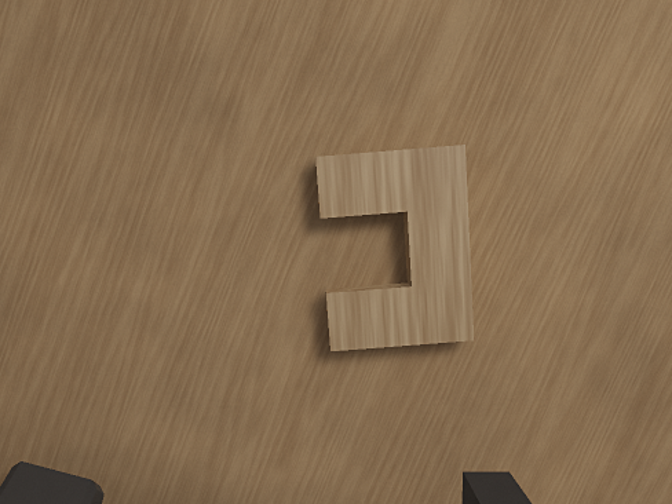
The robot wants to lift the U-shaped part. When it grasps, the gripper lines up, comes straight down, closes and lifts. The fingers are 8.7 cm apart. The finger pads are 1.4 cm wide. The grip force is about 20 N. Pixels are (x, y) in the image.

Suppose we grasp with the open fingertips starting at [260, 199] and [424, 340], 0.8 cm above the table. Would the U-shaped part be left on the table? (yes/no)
yes
